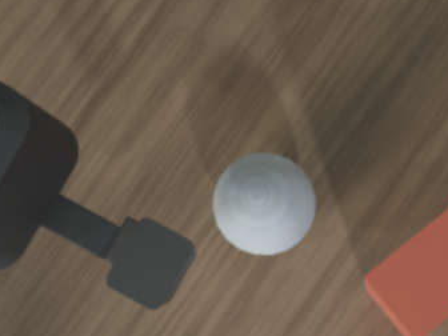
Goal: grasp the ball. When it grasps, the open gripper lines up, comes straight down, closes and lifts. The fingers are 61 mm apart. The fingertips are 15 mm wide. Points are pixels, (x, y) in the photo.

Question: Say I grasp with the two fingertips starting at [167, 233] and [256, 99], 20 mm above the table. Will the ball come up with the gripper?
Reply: No
